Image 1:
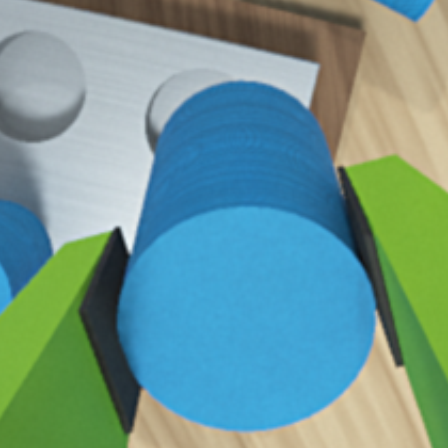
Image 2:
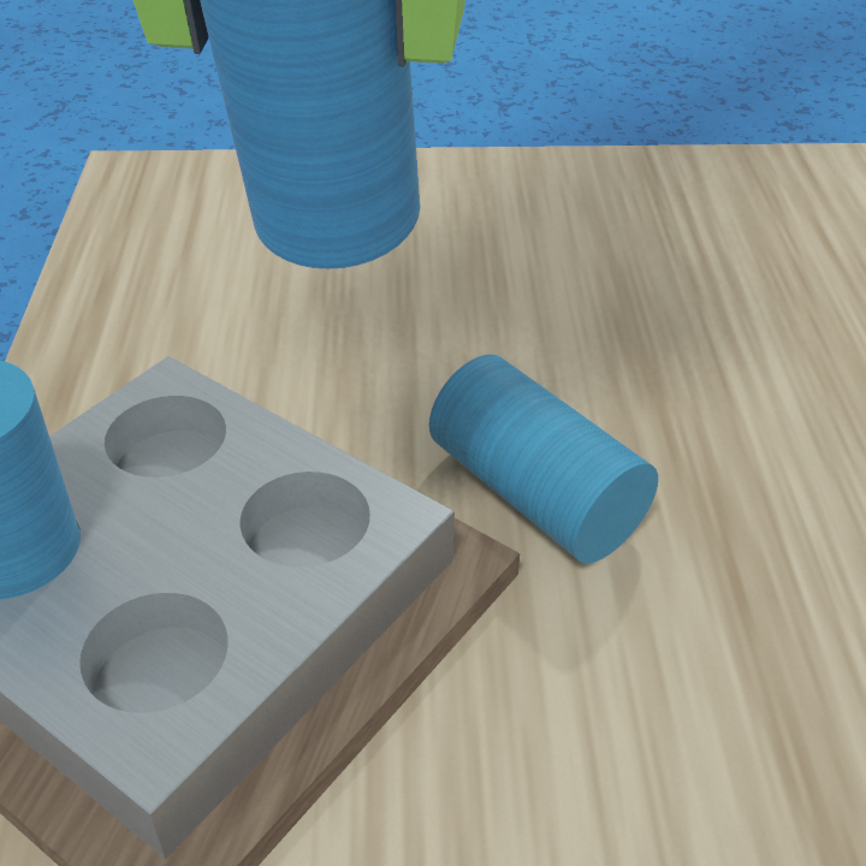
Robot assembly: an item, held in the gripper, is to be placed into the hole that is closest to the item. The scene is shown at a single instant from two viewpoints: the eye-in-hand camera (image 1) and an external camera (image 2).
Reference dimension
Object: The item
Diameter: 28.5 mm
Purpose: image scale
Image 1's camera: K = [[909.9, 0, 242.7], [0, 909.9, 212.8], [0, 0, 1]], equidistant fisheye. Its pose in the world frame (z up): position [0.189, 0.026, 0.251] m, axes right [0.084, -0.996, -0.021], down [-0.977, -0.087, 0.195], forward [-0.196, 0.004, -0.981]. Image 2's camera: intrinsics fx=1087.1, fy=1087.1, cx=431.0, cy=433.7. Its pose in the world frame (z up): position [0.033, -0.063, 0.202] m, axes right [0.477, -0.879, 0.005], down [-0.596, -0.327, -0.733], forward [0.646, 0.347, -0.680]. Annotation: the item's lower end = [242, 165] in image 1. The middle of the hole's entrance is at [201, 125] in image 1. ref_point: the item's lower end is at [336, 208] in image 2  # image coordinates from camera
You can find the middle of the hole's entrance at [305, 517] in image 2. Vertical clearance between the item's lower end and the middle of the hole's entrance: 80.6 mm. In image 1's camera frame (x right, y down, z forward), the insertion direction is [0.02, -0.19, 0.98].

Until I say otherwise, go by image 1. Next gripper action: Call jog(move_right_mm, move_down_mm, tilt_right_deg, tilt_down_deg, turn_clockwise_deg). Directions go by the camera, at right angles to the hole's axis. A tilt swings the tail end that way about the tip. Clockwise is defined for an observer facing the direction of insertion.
jog(-11.9, 1.6, -2, -11, 0)
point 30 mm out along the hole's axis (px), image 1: [192, 139]
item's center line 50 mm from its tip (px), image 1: [246, 315]
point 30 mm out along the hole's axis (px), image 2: [294, 416]
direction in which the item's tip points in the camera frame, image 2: [0.04, 0.59, 0.81]
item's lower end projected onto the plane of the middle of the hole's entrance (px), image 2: [356, 528]
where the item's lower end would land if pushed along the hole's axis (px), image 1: [249, 119]
